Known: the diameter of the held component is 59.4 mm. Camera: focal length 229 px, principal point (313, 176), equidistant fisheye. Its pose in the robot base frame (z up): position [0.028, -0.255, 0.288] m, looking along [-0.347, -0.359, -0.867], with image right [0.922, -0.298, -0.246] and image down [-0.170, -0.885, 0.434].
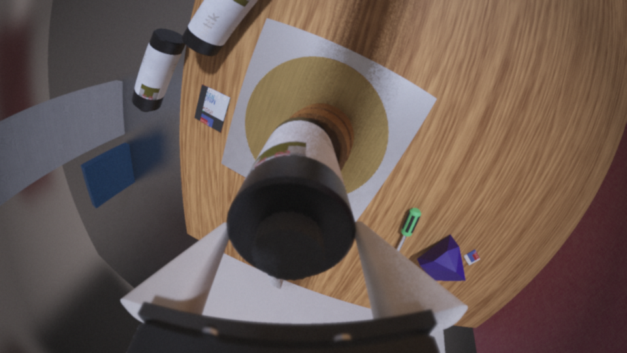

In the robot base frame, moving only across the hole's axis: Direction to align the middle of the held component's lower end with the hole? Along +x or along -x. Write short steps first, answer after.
Move right ≈ 7.2 mm, along [0.95, -0.31, 0.00]
Move toward the bottom of the picture ≈ 5.1 mm, along [-0.31, -0.95, 0.00]
x: 7.2 × 0.95 + 5.1 × -0.31 = 5.3 mm
=> +x
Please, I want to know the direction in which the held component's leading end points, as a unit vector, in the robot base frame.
[-0.26, 0.06, -0.96]
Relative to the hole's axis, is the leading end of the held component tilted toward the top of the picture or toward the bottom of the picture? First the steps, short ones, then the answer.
Leading end at (300, 147)
50 mm back along its center line: (297, 167)
If it were straight, that would be at (280, 168)
The difference has a component of 1.6 px toward the top of the picture
At about 1.21 px/mm, that's 1.6 / 1.21 = 1.3 mm
Its tail end leans asin(1.3 / 50) = 1° that way, so its leading end points toward the bottom of the picture
=> down
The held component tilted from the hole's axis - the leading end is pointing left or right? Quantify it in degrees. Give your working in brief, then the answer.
Leading end at (300, 147)
50 mm back along its center line: (297, 167)
If it were straight, that would be at (280, 168)
The difference has a component of 16.3 px right
At about 1.25 px/mm, that's 16.3 / 1.25 = 13.0 mm
Its tail end leans asin(13.0 / 50) = 15° that way, so its leading end points left
=> left, 15°
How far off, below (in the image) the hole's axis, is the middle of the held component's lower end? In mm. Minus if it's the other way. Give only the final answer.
-5.1
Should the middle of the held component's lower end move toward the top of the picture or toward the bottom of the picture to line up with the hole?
down
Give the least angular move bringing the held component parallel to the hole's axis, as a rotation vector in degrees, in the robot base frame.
[-3, -15, 0]
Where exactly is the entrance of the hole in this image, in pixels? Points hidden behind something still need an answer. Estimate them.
(309, 150)
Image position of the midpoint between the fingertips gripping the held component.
(291, 227)
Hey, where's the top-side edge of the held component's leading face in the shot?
(299, 118)
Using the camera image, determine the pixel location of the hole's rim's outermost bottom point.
(310, 177)
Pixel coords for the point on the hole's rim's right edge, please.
(340, 152)
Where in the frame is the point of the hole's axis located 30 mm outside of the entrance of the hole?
(300, 161)
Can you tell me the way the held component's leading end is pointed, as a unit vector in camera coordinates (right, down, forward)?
[-0.02, -0.42, 0.91]
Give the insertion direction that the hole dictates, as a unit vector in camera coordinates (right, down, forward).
[0.25, -0.43, 0.87]
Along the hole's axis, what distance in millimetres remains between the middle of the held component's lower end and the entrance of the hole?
8.4 mm
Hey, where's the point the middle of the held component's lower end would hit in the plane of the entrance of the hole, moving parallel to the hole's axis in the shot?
(302, 144)
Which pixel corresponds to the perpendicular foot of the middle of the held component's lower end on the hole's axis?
(307, 152)
